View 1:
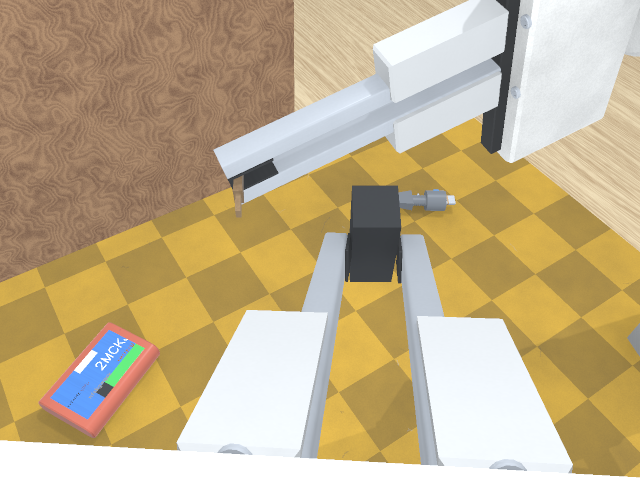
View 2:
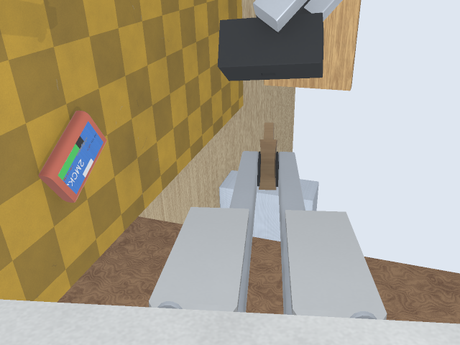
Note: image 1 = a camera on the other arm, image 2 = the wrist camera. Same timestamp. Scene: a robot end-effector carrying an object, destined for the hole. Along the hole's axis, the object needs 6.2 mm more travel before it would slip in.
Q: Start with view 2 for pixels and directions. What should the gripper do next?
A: Tilt the object's rear end 4° closer to the camera, pivoting on its leading end. Move the object 1.0 mm left and 45.2 mm closer to the camera. Then slide it straight in.
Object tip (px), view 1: (238, 214)
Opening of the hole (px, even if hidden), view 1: (366, 217)
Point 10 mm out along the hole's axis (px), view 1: (365, 194)
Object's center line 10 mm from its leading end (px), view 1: (238, 191)
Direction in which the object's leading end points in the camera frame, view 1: [0.07, 0.84, -0.54]
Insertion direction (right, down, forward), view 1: [-0.01, 0.84, -0.54]
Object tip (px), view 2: (269, 122)
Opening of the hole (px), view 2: (268, 74)
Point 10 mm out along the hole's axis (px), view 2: (267, 103)
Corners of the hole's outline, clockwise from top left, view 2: (260, 73), (274, 72), (275, 75), (262, 75)
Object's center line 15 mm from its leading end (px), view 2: (268, 156)
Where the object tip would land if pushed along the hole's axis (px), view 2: (269, 108)
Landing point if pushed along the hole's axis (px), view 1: (236, 228)

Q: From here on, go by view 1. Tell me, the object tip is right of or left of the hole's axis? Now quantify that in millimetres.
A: 44.3 mm left

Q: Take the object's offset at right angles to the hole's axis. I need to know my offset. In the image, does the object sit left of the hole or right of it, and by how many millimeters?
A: Left of it, 44.3 mm
